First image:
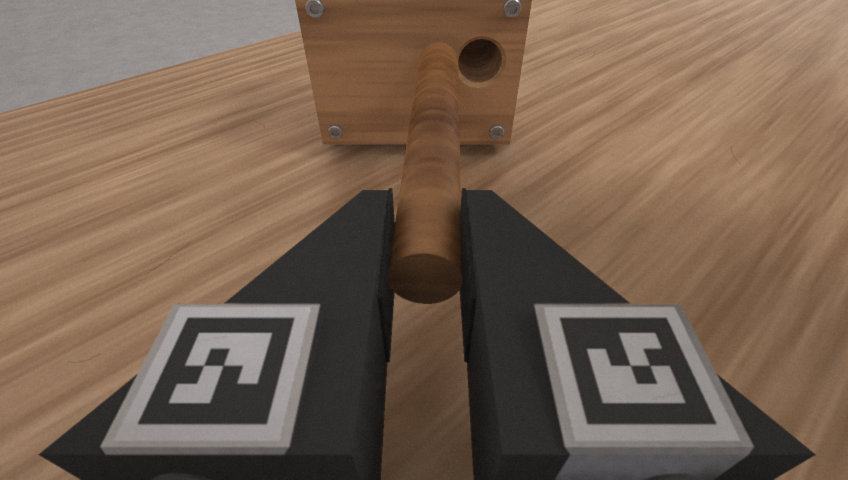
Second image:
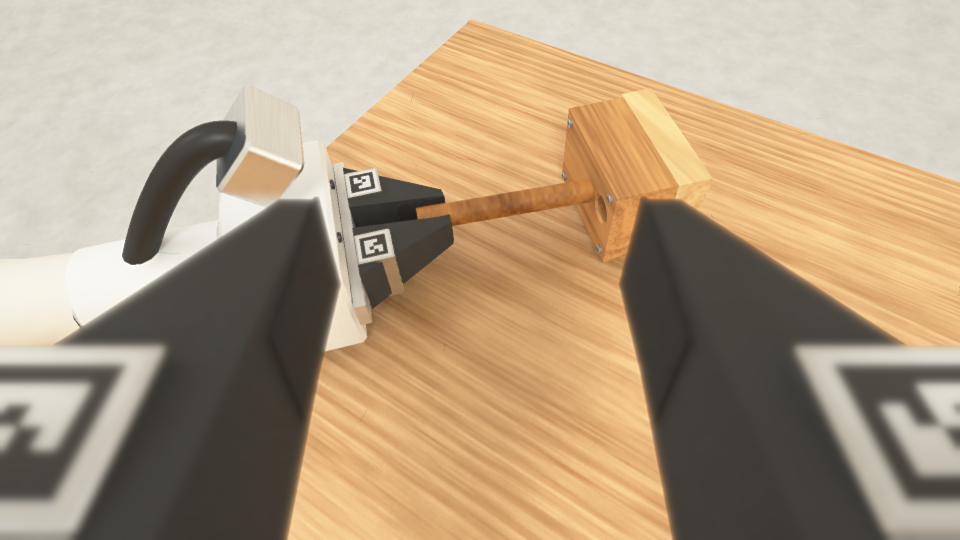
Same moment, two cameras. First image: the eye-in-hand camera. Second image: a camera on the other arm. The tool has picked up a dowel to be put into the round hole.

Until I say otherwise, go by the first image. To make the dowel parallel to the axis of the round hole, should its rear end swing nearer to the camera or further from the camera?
further
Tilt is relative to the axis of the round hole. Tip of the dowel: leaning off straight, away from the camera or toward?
Away
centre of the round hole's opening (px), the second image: (600, 209)
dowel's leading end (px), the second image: (589, 190)
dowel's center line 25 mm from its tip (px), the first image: (436, 98)
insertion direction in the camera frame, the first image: [0.00, -0.71, 0.71]
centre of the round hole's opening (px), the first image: (480, 63)
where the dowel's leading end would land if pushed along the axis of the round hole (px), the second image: (591, 189)
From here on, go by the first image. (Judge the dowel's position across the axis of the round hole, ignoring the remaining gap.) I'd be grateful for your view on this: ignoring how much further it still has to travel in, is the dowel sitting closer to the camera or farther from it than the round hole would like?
closer
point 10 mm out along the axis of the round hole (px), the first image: (483, 77)
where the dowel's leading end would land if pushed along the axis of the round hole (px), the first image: (438, 60)
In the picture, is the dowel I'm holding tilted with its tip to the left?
No
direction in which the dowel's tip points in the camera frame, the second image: [0.98, -0.18, 0.10]
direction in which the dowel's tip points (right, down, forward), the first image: [0.04, -0.69, 0.72]
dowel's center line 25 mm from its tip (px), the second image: (543, 198)
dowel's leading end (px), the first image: (438, 62)
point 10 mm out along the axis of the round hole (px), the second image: (582, 213)
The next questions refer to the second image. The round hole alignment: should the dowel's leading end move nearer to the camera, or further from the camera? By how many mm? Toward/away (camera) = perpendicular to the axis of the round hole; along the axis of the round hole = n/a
nearer, 8 mm
